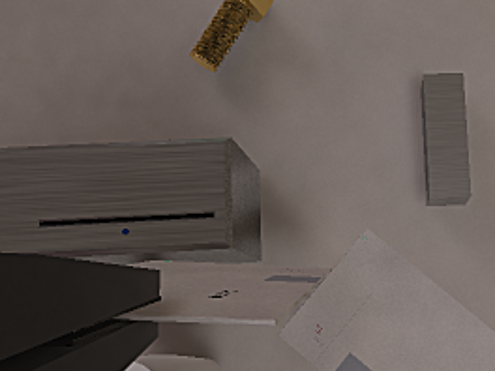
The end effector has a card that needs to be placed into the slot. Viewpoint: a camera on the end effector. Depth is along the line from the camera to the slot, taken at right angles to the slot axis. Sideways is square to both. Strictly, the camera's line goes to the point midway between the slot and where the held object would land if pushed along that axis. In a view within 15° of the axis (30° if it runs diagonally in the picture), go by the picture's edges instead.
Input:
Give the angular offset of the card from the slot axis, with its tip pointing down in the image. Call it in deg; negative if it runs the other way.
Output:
-10
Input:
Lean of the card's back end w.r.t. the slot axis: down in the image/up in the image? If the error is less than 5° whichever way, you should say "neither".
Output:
down
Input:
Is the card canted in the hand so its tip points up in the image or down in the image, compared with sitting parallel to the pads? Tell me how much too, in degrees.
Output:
0°
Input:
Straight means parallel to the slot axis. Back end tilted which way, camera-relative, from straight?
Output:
Toward the camera.
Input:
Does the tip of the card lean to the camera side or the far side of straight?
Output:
It leans to the far side, by 4°.
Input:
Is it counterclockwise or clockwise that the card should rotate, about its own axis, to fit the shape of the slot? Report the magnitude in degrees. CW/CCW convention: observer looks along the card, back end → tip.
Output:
6° counterclockwise
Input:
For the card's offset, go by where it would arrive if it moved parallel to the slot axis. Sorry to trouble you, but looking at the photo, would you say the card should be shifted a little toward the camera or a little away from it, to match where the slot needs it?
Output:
away
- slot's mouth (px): [125, 219]
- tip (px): [243, 265]
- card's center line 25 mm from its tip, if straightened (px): [218, 256]
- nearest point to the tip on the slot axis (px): [117, 215]
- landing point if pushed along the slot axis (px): [248, 267]
